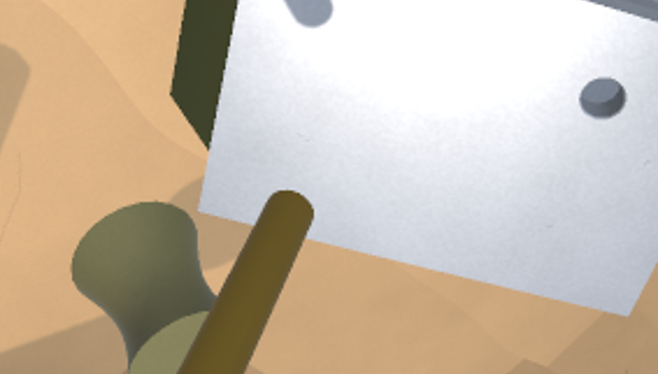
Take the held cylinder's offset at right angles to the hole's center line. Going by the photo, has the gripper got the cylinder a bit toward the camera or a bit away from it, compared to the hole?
A bit toward the camera, 5.4 mm.

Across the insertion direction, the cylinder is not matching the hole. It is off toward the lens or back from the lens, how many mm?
Toward the lens, 5.4 mm.

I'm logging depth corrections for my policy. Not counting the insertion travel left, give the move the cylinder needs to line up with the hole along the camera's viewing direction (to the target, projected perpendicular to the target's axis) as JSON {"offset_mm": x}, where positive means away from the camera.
{"offset_mm": 5.4}

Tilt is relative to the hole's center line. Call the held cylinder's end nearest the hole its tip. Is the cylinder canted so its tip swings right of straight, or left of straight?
Right

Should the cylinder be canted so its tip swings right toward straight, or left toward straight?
Left

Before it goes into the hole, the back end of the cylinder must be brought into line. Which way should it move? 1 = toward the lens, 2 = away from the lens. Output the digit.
2

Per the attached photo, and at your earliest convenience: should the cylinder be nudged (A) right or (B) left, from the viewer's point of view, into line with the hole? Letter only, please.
A

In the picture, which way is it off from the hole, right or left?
left

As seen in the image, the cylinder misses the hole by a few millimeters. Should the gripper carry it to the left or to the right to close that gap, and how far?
To the right, 42.4 mm
